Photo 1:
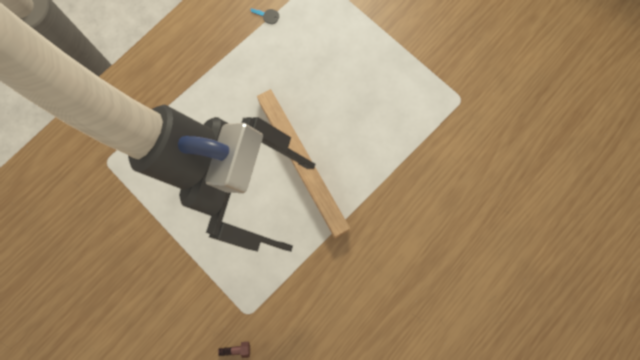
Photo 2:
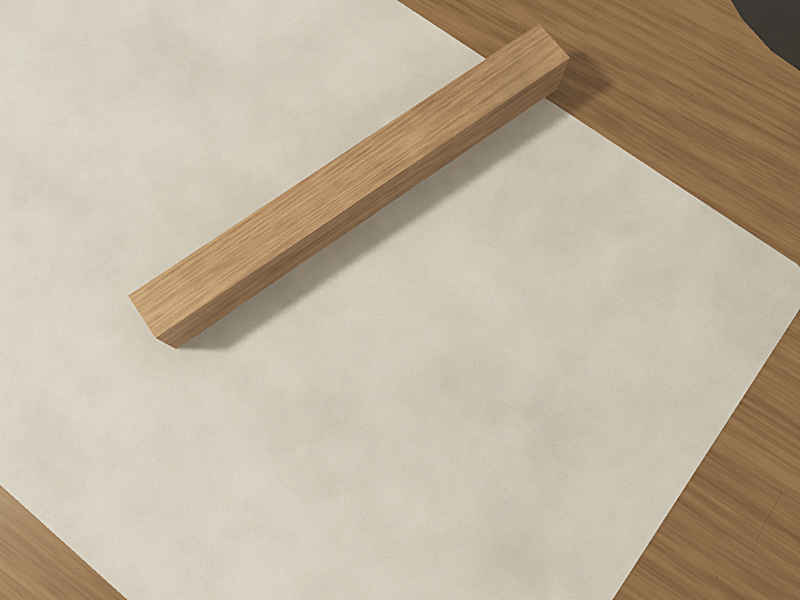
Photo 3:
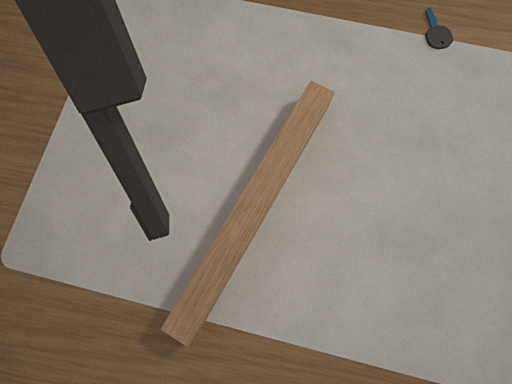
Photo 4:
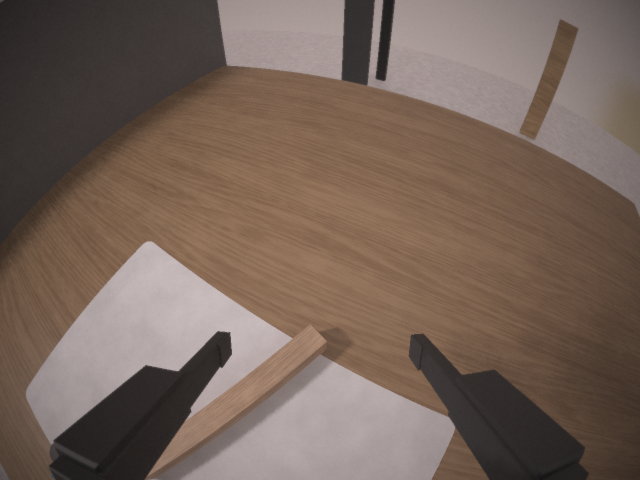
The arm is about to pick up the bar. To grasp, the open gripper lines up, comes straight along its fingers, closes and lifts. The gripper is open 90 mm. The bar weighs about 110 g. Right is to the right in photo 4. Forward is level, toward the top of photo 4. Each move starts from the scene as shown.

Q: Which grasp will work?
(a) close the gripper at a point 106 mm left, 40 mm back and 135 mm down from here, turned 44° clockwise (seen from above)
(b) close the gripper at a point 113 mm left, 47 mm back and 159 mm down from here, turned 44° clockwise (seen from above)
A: (b)

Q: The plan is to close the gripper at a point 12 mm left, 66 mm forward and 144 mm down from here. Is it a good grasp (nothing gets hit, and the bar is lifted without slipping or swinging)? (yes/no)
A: no

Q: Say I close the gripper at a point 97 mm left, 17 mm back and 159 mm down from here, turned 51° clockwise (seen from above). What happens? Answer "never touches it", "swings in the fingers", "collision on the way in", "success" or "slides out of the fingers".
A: success
